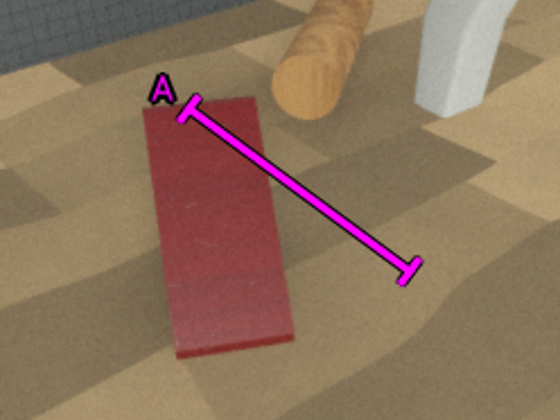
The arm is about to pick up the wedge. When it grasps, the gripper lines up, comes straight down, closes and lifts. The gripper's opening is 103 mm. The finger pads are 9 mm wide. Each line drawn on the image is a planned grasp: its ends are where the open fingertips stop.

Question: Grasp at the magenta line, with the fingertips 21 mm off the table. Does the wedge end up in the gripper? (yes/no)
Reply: no
